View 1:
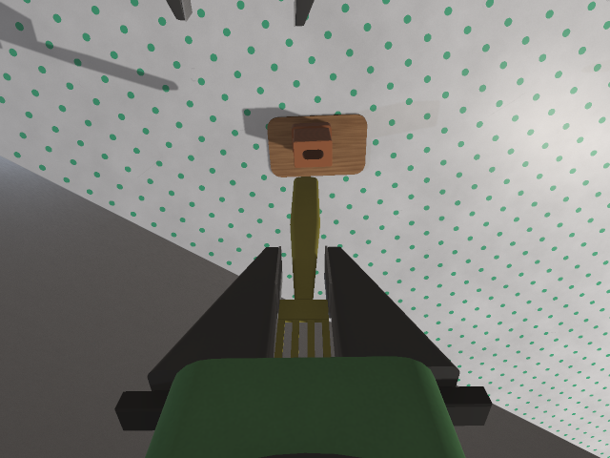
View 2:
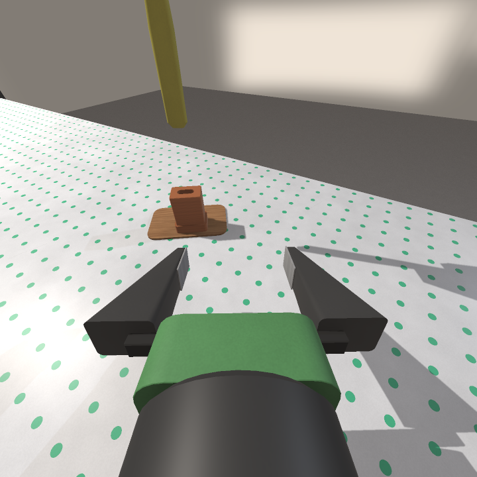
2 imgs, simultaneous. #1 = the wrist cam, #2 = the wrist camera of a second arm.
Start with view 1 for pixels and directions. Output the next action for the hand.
Shift the grasped part 6 mm right and 7 mm away from the camera. Then push it straight in.
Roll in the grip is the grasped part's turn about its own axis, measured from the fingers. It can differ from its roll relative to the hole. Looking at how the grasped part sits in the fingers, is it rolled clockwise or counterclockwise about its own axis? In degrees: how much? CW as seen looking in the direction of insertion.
0.0°
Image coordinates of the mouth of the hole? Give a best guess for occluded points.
[313, 154]
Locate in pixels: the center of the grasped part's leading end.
[305, 179]
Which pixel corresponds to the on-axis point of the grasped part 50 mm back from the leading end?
[305, 217]
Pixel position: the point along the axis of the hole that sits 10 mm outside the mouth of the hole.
[313, 159]
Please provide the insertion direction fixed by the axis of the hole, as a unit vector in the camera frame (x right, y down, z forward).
[-0.02, -0.53, 0.85]
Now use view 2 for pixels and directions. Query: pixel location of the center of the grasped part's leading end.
[178, 127]
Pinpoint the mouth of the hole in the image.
[185, 191]
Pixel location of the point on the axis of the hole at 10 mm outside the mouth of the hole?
[183, 183]
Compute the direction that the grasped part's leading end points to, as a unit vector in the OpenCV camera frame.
[-0.01, 0.72, 0.69]
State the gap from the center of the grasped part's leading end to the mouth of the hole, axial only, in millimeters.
64 mm
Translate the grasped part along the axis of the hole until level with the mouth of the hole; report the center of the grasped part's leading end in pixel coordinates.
[191, 194]
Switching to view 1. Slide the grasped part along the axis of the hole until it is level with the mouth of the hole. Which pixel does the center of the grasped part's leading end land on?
[304, 146]
